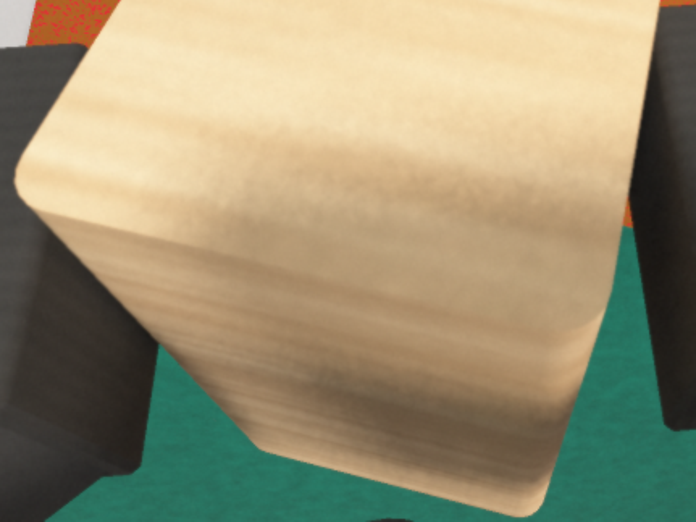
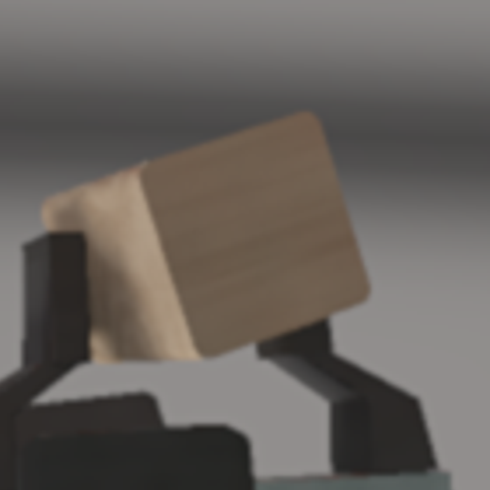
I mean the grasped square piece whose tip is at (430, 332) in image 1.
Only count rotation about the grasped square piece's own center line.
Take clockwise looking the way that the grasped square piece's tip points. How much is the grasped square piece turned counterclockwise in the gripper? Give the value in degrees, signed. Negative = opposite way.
-17
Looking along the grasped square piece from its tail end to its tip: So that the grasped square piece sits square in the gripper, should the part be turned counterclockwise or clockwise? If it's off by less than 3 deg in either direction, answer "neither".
counterclockwise
